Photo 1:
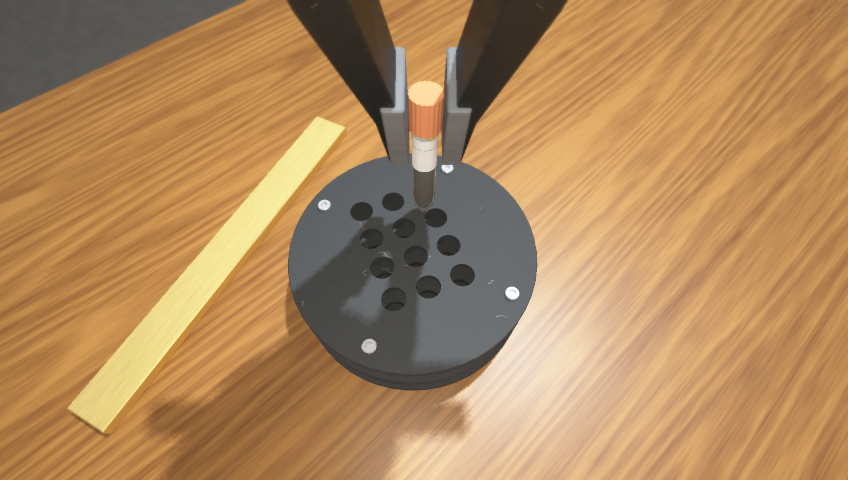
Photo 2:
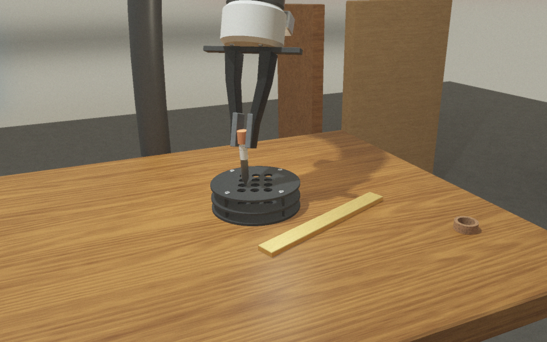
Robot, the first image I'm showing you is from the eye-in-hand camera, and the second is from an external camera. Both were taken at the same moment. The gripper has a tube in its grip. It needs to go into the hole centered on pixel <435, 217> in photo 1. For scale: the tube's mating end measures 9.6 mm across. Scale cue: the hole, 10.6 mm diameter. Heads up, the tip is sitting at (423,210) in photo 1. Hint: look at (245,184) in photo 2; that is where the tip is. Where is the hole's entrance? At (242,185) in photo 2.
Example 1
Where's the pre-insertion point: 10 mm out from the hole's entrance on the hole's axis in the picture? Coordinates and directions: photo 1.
(436,205)
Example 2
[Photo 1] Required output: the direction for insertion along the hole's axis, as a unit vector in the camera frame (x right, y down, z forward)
[0.00, 0.49, 0.87]
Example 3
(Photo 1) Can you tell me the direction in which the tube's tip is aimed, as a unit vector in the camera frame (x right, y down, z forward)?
[-0.02, 0.51, 0.86]
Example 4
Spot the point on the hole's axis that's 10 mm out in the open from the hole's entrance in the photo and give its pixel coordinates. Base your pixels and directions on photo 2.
(241,177)
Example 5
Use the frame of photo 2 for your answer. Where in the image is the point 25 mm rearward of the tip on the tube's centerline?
(244,165)
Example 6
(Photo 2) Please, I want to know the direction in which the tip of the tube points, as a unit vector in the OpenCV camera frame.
[0.04, 0.93, 0.37]
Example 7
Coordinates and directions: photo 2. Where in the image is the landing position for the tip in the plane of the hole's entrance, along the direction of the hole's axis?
(245,186)
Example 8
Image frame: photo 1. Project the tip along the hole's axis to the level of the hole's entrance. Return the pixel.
(423,213)
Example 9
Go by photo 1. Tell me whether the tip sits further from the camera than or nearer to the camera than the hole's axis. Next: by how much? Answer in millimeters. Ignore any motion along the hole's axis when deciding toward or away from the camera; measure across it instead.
further, 2.4 mm
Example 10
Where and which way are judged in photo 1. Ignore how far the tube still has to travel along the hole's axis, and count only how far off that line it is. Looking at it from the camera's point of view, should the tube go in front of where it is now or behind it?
front
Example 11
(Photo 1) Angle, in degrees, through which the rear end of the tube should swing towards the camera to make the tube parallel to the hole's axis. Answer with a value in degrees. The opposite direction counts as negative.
+1.1
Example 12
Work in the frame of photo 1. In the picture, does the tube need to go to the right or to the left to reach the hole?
It needs to go to the right.
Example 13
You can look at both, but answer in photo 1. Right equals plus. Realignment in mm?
5.9 mm
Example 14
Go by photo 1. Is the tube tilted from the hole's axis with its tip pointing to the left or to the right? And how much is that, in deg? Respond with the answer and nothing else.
left, 1.0°
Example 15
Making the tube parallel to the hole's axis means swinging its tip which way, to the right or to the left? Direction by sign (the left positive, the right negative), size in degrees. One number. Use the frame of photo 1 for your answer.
-1.0
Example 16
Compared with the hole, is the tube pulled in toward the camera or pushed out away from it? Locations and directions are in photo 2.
Pulled in
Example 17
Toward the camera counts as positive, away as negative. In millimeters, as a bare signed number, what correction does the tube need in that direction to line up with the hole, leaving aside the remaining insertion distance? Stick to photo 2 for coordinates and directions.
-4.8
